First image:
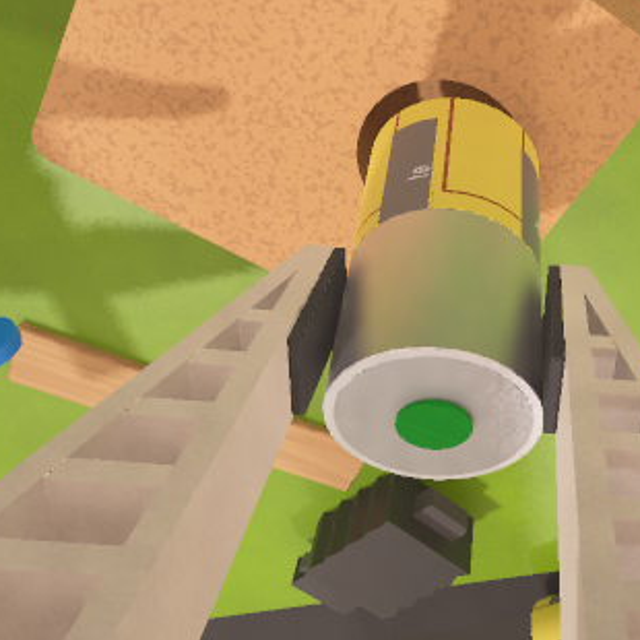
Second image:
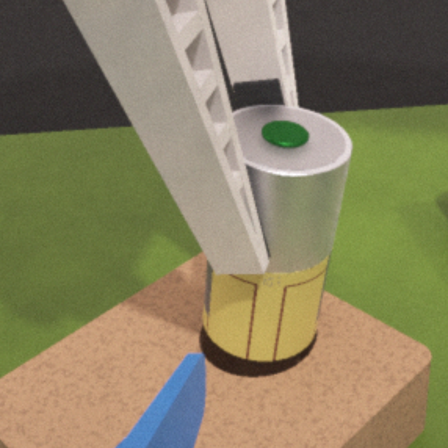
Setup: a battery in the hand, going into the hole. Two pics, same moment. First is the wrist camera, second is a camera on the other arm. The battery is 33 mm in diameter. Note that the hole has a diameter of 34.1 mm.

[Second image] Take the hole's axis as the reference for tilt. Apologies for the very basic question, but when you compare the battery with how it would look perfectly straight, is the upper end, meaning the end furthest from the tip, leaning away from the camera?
No

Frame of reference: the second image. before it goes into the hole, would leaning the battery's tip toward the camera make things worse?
no

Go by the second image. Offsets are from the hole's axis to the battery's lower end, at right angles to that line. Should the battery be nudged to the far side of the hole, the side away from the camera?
No

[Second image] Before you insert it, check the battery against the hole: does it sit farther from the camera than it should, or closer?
Farther

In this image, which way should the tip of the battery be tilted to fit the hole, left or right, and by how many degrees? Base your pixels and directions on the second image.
Right, 9 degrees

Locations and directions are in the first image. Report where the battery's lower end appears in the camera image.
[455, 169]

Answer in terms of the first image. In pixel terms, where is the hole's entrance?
[442, 162]

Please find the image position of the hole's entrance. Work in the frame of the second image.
[258, 333]

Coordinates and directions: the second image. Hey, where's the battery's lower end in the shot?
[260, 319]

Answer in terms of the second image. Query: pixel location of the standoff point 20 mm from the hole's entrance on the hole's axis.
[253, 280]

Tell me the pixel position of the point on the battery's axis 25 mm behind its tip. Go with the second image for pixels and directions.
[269, 252]

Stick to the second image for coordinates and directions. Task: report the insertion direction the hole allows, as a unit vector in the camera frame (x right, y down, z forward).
[0.04, 0.81, 0.59]

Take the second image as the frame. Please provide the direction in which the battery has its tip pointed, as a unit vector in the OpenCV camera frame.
[-0.13, 0.79, 0.60]

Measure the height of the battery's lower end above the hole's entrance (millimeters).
2.9

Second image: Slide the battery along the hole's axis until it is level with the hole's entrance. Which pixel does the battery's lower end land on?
[260, 327]

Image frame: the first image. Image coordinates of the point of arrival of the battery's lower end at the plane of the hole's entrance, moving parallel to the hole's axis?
[456, 163]
